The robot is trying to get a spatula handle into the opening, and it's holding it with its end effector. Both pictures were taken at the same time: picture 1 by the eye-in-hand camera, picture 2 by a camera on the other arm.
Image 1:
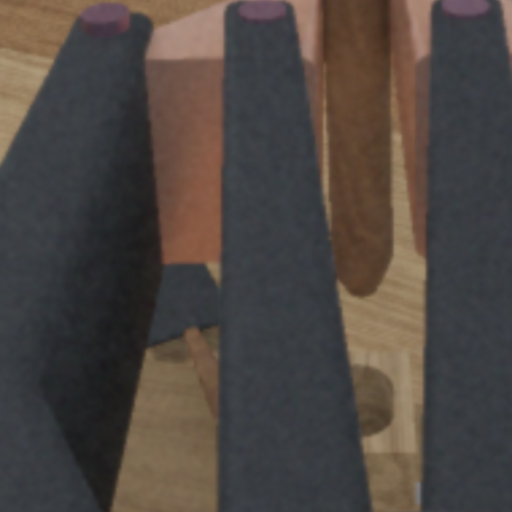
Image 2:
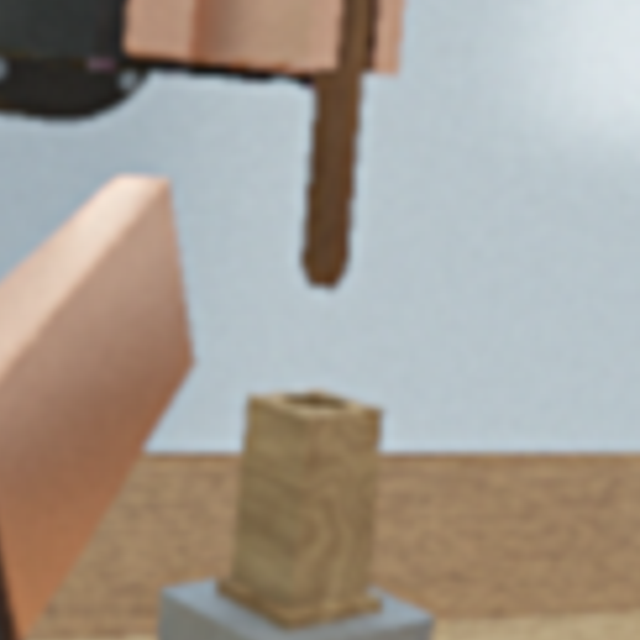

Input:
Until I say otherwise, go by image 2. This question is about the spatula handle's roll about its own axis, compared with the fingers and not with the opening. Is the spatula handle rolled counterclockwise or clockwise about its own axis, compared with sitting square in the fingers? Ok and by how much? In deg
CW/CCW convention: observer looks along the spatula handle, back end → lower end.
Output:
Clockwise, 18 degrees

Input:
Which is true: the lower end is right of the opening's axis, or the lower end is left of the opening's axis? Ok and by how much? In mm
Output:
Left, 0.4 mm

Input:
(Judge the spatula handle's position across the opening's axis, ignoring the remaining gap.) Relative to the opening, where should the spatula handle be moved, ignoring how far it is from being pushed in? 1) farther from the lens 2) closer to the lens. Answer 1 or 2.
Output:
1

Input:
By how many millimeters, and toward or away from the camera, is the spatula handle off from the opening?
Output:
1.7 mm toward the camera.

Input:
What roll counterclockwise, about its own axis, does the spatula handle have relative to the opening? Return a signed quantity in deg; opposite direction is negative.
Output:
-17

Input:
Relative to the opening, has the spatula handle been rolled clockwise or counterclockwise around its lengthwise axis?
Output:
Clockwise
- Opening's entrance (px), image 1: [357, 399]
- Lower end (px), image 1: [363, 281]
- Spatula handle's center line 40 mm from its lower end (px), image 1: [357, 48]
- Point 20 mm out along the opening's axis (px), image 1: [354, 296]
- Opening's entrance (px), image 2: [315, 401]
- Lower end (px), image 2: [322, 287]
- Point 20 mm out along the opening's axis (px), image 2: [324, 296]
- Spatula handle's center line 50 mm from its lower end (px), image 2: [344, 22]
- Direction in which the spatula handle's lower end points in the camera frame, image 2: [-0.08, 1.00, 0.02]
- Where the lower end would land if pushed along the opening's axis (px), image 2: [312, 402]
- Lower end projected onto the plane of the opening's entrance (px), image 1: [366, 394]
